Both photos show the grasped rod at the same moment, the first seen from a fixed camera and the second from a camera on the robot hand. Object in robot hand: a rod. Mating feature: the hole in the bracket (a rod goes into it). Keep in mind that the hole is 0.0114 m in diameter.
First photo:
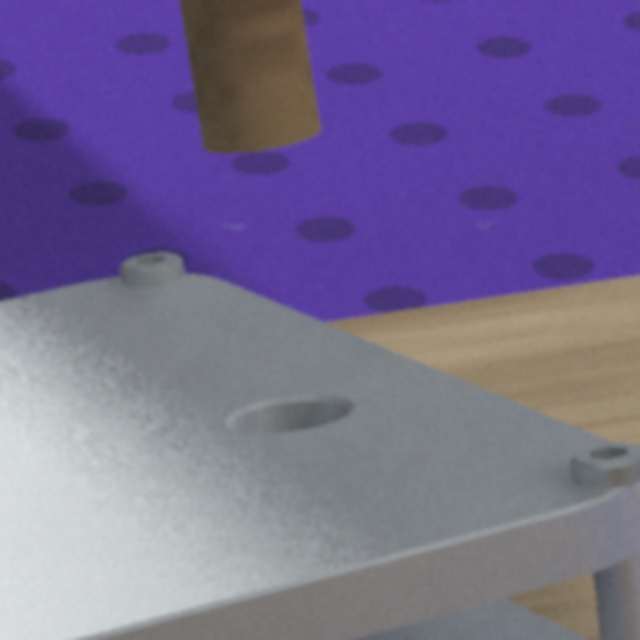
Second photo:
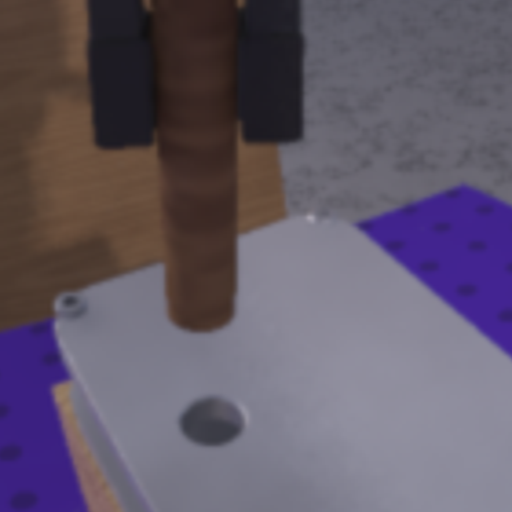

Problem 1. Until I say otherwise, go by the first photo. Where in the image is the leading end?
[262, 138]

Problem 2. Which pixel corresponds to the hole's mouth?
[289, 413]

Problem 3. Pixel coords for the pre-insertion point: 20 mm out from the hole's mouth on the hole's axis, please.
[263, 210]

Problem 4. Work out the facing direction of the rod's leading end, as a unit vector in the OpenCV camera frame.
[0.15, 0.94, 0.31]

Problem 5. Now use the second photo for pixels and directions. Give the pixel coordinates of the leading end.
[201, 308]

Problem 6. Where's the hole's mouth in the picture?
[212, 420]

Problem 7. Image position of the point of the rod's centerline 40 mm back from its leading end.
[196, 85]

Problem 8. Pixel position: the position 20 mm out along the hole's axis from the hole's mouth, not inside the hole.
[208, 342]

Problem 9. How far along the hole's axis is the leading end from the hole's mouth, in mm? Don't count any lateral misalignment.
27 mm

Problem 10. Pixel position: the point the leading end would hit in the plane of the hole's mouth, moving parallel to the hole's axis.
[208, 417]

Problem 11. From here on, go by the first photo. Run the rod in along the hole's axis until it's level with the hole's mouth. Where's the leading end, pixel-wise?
[298, 415]

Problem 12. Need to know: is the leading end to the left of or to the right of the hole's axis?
Right

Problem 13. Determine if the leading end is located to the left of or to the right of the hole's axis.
Right

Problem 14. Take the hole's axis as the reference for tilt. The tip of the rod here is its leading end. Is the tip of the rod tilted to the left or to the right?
The tip is tilted to the right.

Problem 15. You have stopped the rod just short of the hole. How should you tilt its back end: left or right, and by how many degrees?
Right, 1.8°

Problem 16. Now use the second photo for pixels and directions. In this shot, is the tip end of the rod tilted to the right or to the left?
It's tilted to the left.

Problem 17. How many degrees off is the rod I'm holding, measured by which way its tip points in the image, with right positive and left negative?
-1.8°
